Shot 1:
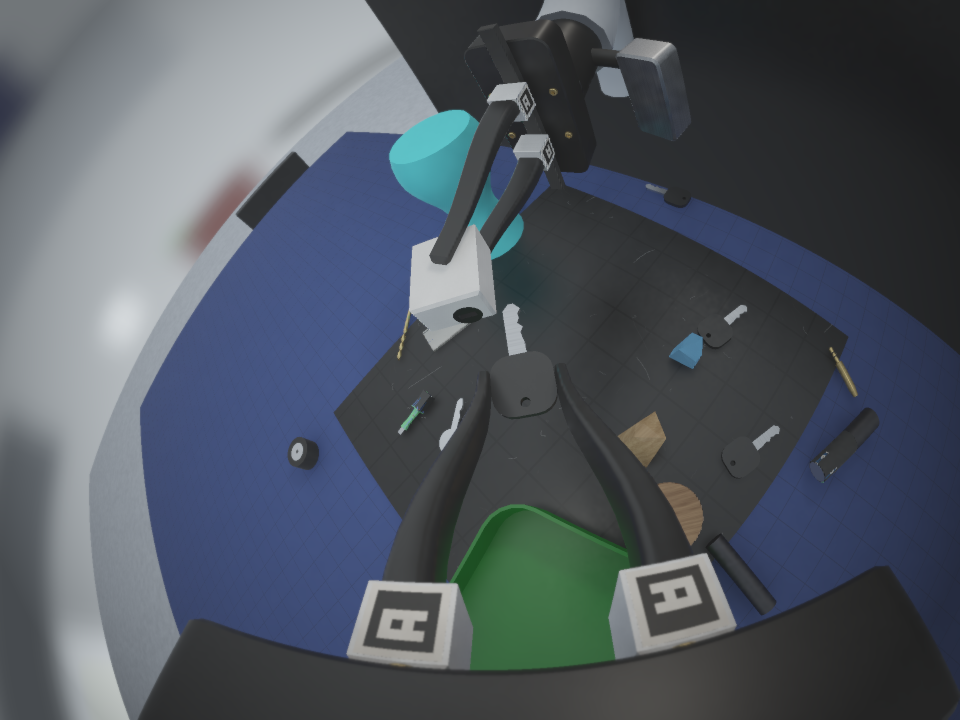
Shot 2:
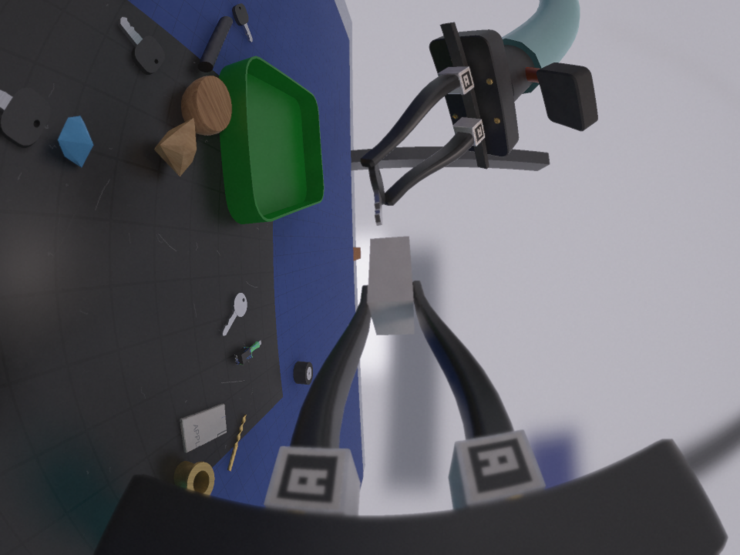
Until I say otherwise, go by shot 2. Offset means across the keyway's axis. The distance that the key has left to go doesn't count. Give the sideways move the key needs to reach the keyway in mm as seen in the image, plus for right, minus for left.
+3.3 mm

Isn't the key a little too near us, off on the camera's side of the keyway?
Yes

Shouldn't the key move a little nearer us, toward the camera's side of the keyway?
No

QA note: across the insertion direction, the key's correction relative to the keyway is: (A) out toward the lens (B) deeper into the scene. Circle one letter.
B

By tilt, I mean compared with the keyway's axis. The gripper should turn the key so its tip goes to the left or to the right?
So the tip goes to the left.

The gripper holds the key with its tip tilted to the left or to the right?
The tip is tilted to the right.

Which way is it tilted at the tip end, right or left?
right
